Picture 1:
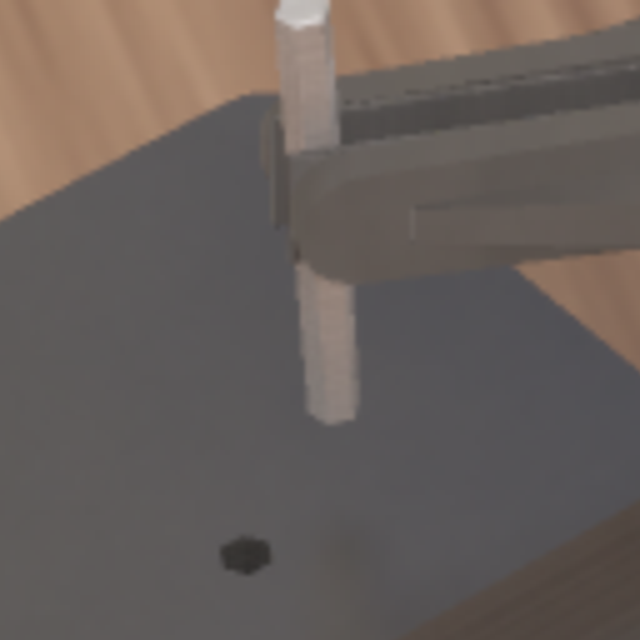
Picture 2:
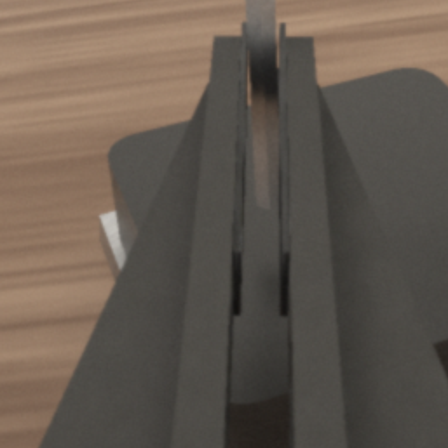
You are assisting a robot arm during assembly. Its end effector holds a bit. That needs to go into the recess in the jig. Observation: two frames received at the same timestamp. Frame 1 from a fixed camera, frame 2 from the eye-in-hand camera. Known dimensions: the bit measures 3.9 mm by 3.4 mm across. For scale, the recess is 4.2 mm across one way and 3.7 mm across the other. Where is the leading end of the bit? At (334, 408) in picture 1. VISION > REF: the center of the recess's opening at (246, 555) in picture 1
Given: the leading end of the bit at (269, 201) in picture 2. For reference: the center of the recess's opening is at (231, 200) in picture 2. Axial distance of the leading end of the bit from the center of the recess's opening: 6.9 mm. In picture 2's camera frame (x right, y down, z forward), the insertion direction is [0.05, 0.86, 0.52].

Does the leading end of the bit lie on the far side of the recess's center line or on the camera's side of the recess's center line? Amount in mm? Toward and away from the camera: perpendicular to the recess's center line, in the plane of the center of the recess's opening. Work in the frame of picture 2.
Camera's side, 9.0 mm
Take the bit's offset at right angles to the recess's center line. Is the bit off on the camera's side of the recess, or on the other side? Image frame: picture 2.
the camera's side
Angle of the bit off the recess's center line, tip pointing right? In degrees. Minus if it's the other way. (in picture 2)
0
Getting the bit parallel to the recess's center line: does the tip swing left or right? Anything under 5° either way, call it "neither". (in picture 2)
neither
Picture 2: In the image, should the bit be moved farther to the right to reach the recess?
No
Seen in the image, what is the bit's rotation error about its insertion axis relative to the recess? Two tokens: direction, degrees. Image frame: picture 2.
clockwise 20
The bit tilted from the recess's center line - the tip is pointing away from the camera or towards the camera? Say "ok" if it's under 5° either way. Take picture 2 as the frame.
ok
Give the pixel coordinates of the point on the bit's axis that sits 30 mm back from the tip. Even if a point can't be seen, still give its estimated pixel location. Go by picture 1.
(308, 85)
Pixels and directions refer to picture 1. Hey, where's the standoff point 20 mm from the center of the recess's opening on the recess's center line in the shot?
(225, 349)
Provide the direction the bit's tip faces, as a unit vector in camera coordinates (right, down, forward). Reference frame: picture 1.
[0.03, 0.64, 0.77]
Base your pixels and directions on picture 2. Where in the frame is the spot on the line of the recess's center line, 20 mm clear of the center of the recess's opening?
(222, 82)
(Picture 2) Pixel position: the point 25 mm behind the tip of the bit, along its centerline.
(261, 37)
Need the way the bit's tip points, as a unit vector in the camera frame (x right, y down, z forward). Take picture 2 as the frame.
[0.05, 0.86, 0.52]
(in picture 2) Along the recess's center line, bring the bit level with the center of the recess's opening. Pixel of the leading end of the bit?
(271, 241)
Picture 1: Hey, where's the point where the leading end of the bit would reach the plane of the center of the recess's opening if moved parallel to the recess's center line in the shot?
(340, 478)
